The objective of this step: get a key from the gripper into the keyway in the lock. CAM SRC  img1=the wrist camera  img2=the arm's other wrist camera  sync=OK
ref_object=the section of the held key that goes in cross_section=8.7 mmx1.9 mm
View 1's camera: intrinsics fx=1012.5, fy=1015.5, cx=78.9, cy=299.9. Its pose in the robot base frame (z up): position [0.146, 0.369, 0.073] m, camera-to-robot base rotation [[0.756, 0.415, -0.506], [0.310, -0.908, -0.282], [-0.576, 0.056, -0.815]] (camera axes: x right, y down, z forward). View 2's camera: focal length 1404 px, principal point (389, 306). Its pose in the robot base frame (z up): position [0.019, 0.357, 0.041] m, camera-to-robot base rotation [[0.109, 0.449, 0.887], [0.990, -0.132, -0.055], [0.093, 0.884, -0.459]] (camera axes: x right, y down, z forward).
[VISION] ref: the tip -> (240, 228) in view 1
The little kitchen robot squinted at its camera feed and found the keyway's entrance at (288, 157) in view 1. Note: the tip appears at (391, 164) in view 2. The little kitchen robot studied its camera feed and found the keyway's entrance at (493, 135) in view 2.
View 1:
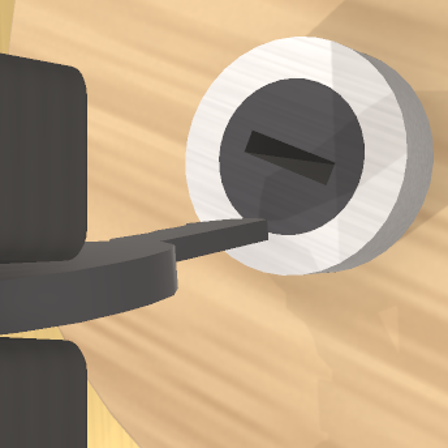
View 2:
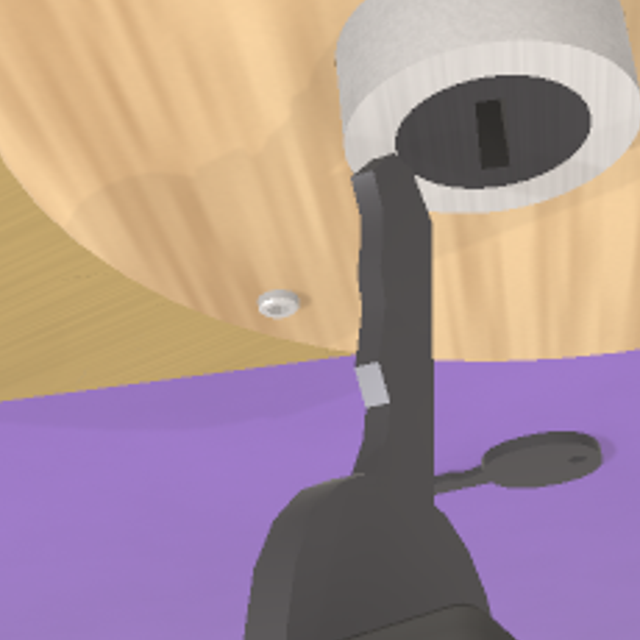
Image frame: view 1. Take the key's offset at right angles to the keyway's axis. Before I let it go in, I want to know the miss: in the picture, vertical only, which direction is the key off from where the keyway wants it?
Down
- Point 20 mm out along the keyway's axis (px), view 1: (185, 142)
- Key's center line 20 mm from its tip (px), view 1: (123, 252)
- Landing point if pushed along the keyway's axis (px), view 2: (389, 141)
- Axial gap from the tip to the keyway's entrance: 2.1 mm
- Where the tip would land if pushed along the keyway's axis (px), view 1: (249, 228)
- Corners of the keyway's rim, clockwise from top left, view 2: (474, 101), (505, 97), (509, 165), (481, 169)

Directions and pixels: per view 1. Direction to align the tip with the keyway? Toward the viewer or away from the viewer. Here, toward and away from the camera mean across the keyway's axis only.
Toward

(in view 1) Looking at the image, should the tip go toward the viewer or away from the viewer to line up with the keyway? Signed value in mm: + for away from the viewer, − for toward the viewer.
-3.4

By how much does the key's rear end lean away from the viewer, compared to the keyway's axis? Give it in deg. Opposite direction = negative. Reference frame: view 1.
1
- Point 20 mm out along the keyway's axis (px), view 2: (530, 378)
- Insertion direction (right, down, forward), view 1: [0.58, -0.06, 0.82]

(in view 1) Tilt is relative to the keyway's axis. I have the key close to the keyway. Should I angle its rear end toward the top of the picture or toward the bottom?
Top

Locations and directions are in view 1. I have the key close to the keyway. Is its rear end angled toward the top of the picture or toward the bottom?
Bottom
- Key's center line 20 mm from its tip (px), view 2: (390, 418)

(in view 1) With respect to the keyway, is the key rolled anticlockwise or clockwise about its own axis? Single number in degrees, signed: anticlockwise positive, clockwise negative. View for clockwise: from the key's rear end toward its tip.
25
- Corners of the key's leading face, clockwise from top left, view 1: (227, 219), (251, 217), (253, 237), (228, 238)

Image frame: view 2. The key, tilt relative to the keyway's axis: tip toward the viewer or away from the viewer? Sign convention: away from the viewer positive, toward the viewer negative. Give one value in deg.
-1

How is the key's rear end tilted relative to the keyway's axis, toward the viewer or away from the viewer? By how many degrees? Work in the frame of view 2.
1° away

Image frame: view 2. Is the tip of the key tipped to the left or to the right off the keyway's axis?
Right
